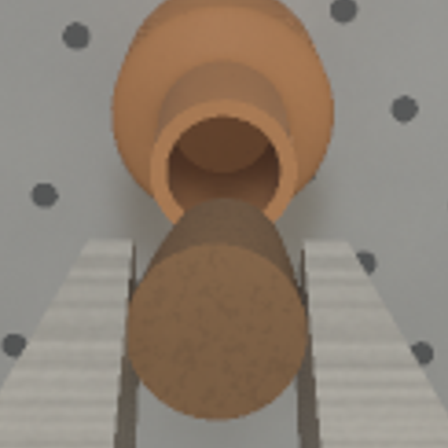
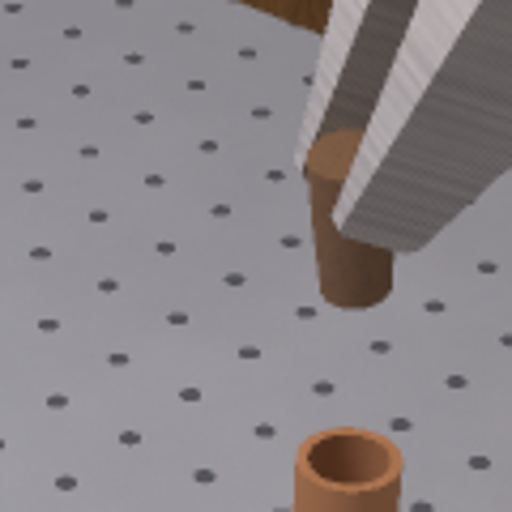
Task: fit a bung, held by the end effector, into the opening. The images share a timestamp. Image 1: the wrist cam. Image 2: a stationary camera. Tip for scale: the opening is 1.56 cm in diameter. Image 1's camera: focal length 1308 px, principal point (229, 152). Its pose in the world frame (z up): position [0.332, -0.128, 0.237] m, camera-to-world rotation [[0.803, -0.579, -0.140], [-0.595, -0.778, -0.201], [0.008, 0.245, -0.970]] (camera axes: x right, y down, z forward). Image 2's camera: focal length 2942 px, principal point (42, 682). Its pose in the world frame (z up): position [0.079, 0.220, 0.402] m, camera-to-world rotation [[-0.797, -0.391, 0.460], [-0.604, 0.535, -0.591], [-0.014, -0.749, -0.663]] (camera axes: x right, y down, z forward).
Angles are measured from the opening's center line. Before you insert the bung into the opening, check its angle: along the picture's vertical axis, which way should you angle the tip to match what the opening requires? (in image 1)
Up
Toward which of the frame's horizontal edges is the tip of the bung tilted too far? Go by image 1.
Toward the bottom edge
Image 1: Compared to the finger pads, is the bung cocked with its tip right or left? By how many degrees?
right, 2°
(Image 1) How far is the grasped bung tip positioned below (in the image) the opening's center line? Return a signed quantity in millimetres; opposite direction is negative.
-1.0
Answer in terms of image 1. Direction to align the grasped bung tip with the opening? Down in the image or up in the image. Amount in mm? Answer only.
down, 1.0 mm
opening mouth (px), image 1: (223, 172)
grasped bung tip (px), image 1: (224, 257)
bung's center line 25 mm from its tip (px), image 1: (217, 321)
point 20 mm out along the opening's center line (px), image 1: (223, 214)
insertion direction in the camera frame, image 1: [-0.01, -0.24, 0.97]
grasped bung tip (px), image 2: (356, 287)
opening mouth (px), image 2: (349, 459)
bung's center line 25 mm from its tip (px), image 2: (352, 172)
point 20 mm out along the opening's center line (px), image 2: (355, 372)
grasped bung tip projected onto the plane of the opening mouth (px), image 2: (344, 460)
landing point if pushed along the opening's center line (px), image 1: (223, 165)
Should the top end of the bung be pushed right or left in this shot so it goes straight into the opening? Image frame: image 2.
Right.
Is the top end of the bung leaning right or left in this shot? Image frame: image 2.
Left.
